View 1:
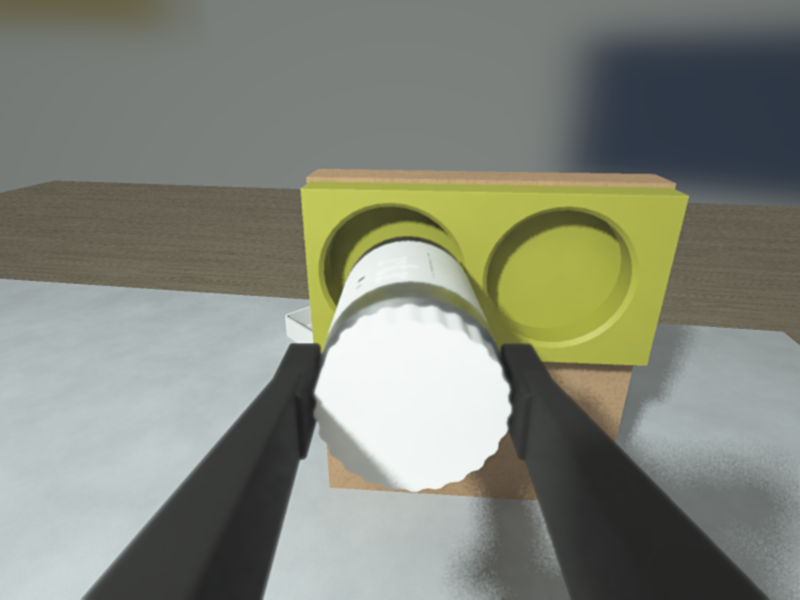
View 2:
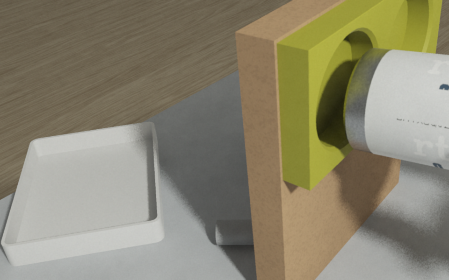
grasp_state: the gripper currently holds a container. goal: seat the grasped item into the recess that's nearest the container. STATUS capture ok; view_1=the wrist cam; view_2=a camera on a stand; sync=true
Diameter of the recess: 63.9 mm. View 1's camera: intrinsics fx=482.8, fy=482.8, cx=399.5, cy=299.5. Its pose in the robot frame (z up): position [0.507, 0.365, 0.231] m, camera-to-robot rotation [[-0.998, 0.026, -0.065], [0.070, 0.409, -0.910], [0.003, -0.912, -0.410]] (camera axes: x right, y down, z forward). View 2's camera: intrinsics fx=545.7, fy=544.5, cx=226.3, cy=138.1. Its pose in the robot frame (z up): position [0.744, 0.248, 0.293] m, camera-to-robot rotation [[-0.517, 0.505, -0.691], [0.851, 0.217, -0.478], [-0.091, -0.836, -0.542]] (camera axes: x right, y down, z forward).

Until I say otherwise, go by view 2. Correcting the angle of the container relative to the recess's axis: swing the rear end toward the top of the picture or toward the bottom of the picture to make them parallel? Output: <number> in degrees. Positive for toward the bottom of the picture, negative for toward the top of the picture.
6
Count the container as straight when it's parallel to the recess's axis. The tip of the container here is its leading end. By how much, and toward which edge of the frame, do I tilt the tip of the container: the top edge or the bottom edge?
6° toward the top edge
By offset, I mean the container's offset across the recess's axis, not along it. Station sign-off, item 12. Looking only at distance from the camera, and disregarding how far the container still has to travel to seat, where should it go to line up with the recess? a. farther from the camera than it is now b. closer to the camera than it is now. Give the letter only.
b
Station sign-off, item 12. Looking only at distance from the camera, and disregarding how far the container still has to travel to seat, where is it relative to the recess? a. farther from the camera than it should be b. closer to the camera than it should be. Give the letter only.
a
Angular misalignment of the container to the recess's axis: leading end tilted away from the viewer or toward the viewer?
toward
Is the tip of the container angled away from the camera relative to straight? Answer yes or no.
no
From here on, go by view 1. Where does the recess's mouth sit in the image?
x=391, y=276
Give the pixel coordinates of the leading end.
x=407, y=295
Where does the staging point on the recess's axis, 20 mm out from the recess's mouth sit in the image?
x=387, y=293
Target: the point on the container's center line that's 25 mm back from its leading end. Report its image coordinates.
x=408, y=316
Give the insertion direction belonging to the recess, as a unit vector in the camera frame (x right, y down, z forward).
[0.08, -0.41, 0.91]
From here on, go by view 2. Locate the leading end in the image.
x=364, y=99
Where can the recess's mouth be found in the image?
x=349, y=91
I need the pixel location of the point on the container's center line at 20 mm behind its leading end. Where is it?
x=400, y=104
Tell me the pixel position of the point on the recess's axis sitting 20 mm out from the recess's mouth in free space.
x=384, y=100
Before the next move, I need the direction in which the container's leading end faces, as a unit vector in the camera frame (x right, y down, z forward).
[-0.80, -0.19, 0.56]
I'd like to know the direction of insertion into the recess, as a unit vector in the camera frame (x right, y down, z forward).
[-0.77, -0.29, 0.57]
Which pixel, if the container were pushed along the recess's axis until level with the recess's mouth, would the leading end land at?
x=356, y=97
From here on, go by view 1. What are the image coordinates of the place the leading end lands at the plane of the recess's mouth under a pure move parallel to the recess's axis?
x=407, y=291
